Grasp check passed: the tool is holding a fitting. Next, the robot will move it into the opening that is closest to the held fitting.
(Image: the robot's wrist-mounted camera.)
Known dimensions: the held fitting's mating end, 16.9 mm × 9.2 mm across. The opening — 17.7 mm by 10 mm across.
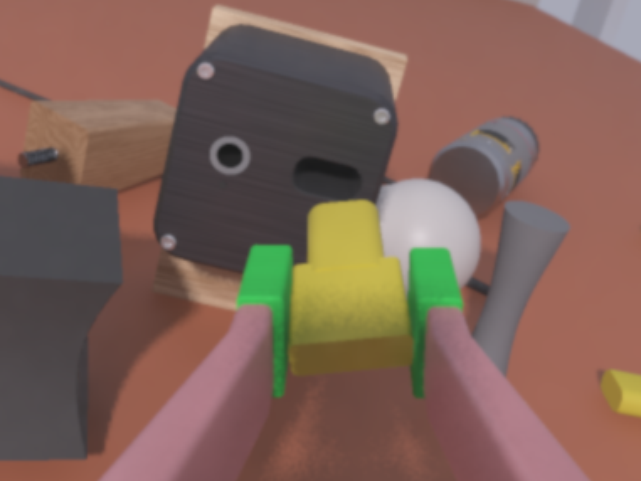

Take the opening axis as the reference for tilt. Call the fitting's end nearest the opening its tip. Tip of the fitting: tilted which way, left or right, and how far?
3° to the left
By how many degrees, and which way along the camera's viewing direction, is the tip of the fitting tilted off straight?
8° toward the camera
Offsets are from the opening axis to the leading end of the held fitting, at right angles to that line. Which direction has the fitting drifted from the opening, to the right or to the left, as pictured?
It has drifted to the right.
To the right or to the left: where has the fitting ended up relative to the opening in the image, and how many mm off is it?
To the right, 5 mm
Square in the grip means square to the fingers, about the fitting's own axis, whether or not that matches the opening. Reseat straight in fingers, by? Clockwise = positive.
+5°
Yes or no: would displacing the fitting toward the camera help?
Yes
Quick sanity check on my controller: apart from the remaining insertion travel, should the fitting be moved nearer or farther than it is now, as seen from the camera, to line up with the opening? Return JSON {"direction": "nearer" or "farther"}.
{"direction": "nearer"}
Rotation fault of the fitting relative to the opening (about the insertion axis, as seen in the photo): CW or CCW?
CCW
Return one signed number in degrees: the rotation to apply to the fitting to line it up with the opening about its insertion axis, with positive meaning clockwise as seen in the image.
19
